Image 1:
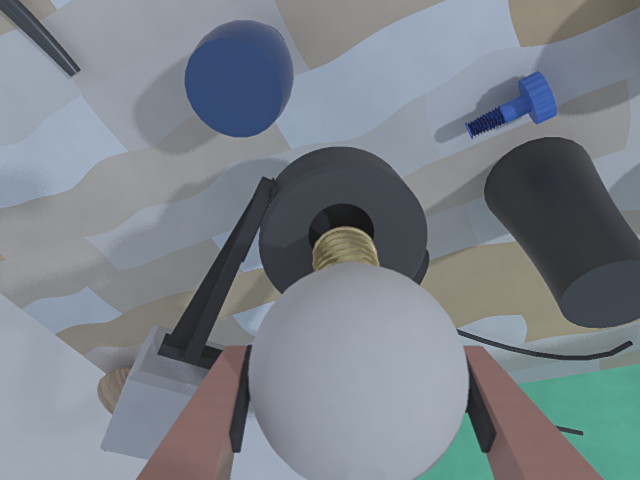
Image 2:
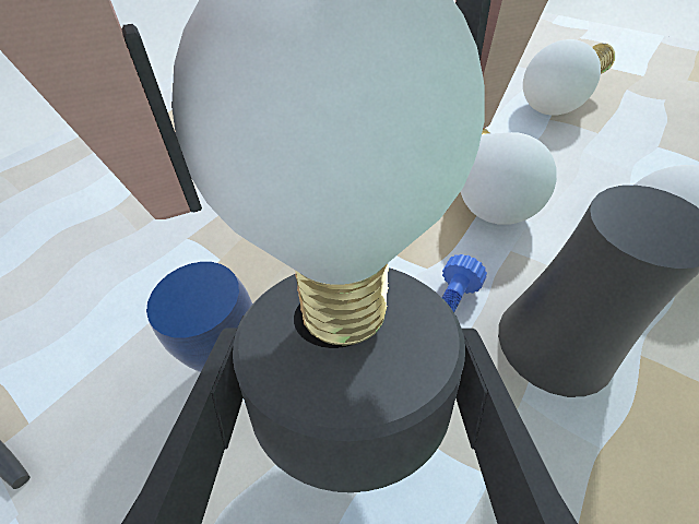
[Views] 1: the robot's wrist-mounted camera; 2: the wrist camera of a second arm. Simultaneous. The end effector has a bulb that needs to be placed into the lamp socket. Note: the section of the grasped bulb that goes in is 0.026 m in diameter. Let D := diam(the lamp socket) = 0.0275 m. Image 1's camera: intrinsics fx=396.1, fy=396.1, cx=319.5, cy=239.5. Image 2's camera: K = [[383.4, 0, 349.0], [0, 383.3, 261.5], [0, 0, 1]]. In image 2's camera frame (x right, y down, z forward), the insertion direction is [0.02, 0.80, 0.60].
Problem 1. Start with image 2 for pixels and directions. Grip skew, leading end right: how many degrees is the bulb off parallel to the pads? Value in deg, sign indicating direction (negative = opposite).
0
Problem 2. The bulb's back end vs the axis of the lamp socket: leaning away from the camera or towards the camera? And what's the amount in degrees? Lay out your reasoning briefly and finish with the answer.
Leading end at [344, 312]
50 mm back along its center line: [334, 166]
If it were straight, that would be at [338, 155]
The difference has a component of 8.9 px towards the camera
At about 1.71 px/mm, that's 8.9 / 1.71 = 5.2 mm
Its back end leans asin(5.2 / 50) = 6° that way, so its leading end points away from the camera
Final answer: Towards, 6°
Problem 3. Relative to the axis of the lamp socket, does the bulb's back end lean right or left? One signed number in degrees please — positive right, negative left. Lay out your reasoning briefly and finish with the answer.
Leading end at [344, 312]
50 mm back along its center line: [334, 166]
If it were straight, that would be at [338, 155]
The difference has a component of 5.1 px left
At about 4.44 px/mm, that's 5.1 / 4.44 = 1.1 mm
Its back end leans asin(1.1 / 50) = 1° that way, so its leading end points right
Final answer: -1
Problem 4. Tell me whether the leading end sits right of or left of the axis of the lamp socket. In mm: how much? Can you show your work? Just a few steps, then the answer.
Leading end at [344, 312], lamp socket at [335, 315]
Gap along the axis ≈ 5.6 mm
Pushed straight in, it lands at [345, 325]
Its miss has a component of 8.8 px right
Scale that way ≈ 3.11 px/mm
Offset = 8.8 / 3.11 = 2.8 mm
Final answer: Right, 2.8 mm
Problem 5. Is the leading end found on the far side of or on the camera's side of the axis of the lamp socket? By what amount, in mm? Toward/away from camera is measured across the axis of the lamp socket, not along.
Camera's side, 4.7 mm
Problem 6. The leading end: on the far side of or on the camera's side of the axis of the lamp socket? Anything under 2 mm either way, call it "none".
Camera's side
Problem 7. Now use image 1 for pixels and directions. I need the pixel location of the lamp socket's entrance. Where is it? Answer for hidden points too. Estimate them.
[341, 234]
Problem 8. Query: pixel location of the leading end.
[344, 252]
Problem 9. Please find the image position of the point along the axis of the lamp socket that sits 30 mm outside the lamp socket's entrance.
[351, 271]
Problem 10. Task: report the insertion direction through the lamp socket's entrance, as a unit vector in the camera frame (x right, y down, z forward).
[-0.06, -0.44, 0.90]
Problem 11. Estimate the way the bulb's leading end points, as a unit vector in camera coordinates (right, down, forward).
[0.00, -0.52, 0.86]
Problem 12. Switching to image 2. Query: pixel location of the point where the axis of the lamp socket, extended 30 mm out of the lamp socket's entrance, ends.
[331, 238]
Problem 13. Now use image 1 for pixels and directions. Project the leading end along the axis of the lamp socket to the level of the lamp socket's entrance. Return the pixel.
[342, 246]
